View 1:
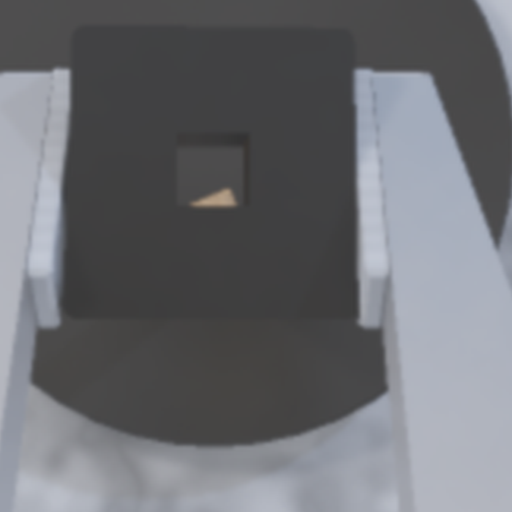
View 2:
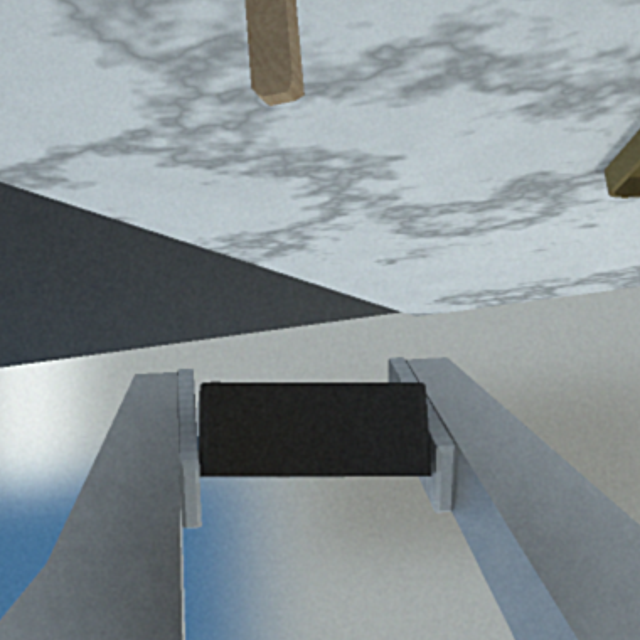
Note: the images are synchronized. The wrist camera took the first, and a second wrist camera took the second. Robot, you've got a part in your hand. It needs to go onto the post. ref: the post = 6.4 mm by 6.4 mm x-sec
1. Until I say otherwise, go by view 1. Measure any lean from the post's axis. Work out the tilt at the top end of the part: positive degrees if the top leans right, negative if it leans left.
+3.2°
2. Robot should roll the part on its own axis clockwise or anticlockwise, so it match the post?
anticlockwise
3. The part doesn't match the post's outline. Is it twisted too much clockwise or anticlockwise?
clockwise
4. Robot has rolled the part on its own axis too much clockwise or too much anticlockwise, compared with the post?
clockwise
